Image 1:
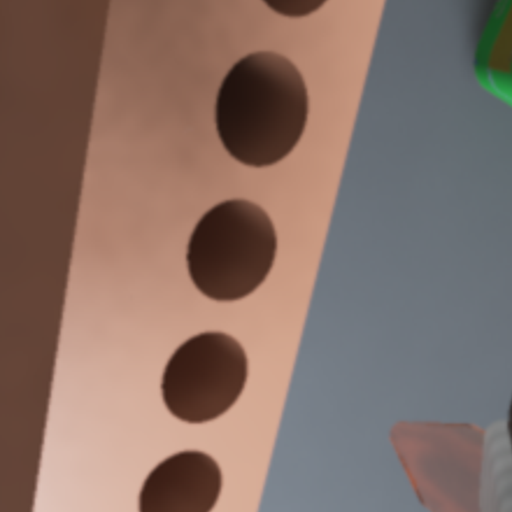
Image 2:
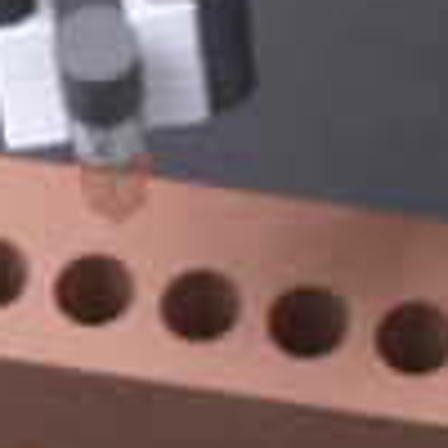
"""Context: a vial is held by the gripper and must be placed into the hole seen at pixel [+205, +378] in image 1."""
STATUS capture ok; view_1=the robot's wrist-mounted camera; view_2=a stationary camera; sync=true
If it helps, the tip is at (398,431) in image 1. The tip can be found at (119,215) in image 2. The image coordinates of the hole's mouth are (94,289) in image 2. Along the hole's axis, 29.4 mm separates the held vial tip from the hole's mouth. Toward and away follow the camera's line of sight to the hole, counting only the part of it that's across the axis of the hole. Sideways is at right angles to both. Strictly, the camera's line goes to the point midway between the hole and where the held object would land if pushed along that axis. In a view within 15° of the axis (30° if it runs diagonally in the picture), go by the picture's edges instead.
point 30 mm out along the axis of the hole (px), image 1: (358,493)
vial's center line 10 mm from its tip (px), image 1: (466,476)
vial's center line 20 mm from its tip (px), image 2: (109,139)
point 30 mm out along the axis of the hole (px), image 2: (78,183)
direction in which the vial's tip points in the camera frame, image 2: [0.08, 0.35, 0.93]
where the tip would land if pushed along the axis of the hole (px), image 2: (133,318)
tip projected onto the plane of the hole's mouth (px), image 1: (241,328)

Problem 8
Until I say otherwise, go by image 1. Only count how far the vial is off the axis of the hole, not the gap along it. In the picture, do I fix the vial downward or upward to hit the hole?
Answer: Fix it downward in the picture.

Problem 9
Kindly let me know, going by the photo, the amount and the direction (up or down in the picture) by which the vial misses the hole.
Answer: Up, 7.3 mm
